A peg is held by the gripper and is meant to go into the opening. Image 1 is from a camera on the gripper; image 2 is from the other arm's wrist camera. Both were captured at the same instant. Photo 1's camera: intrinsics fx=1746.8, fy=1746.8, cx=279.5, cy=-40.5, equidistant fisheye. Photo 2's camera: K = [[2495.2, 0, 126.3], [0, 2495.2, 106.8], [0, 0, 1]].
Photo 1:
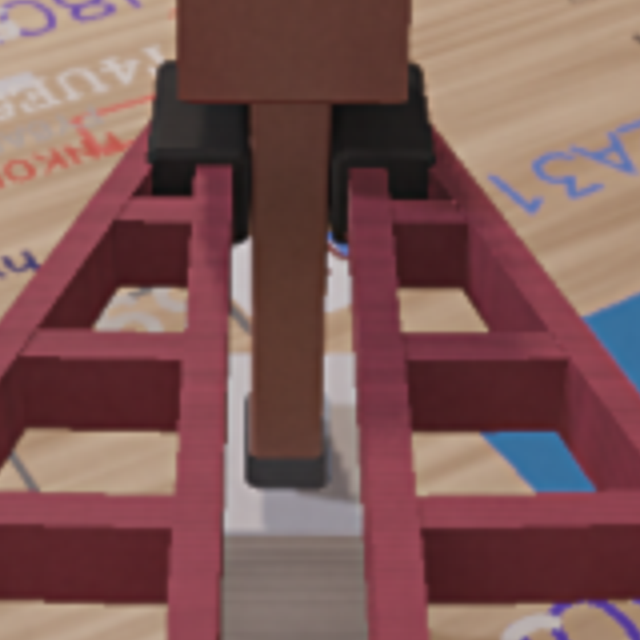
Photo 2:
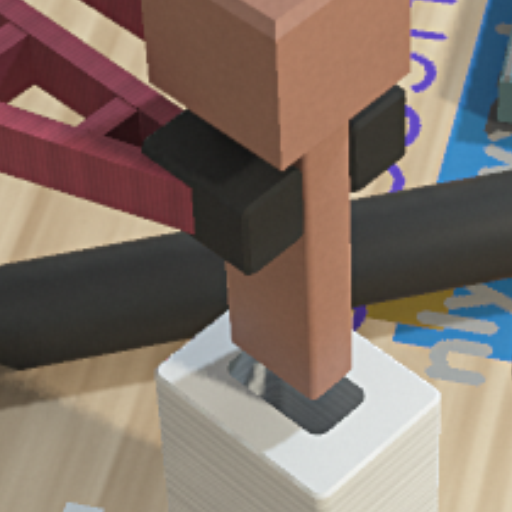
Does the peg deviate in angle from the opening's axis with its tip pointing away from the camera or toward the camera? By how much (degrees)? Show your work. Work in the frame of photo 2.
If it were straight, the peg would be seen about 40° from end-on
It's seen about 40° from end-on
Its upper end leans 40 - 40 = 0°
Answer: 0 degrees
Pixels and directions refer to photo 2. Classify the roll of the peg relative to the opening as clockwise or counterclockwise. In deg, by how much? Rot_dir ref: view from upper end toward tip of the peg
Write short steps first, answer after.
Across its tip, its midline runs from (275, 371) to (307, 345)
Matched to the opening, that would run from (275, 371) to (307, 345)
So it's rolled about 0°
Answer: 0 degrees
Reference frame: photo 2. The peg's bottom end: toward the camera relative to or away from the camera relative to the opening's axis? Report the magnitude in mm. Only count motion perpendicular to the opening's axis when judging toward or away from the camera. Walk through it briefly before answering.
Photo 2: tip at (291, 358), opening at (296, 381)
Photo 1: tip at (285, 417), opening at (287, 437)
Let g be the gap along the axis, d the offset away from photo 2's camera, and s the offset to the right in photo 2
s ≈ -0.4 mm
In photo 2 it looks 2.5 mm out along the axis: 0.63 g + 0.77 d = 2.5
In photo 1 it looks 1.8 mm out along the axis: 0.72 g - 0.5 d + 0.48 s = 1.8
Solving: g = 3.2 mm, d = 0.6 mm
Answer: Away, 0.6 mm
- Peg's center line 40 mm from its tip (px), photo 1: (291, 46)
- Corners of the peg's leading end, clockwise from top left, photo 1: (260, 379), (310, 379), (312, 458), (259, 457)
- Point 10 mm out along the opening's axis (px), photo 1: (288, 357)
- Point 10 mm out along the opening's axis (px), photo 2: (293, 319)
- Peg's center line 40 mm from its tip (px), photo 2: (279, 80)
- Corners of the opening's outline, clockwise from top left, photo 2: (221, 368), (274, 325), (371, 395), (318, 440)
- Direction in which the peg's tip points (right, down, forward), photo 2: [0.07, 0.71, 0.70]
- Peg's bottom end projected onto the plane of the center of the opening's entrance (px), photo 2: (292, 377)
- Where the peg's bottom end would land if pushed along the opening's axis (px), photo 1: (285, 442)
